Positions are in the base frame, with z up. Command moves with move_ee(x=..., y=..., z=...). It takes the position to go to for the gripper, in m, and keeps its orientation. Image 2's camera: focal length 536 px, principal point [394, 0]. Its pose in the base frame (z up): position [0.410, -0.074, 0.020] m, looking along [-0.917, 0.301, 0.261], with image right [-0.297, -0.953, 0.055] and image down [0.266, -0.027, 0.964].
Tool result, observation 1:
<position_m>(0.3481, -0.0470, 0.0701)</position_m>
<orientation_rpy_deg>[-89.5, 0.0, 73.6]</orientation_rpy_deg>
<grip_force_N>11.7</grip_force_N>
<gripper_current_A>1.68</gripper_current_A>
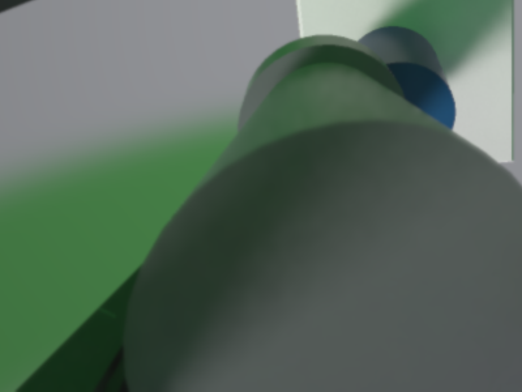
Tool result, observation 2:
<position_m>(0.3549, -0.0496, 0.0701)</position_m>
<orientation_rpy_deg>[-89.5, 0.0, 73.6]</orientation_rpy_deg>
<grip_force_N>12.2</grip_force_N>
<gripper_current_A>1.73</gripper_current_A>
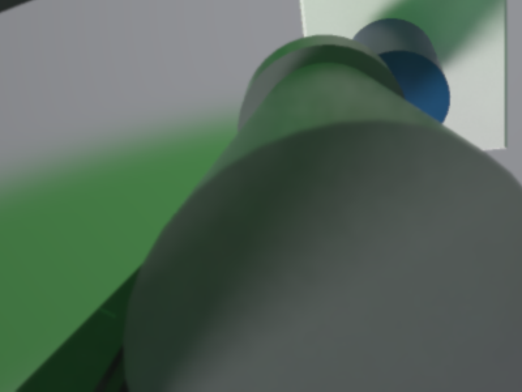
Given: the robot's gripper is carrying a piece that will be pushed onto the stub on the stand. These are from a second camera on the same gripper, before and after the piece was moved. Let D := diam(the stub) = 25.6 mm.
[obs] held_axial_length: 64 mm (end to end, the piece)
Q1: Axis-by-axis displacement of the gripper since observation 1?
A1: (0.0068, -0.0026, 0.0000)
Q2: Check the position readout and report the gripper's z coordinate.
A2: 0.0701 m
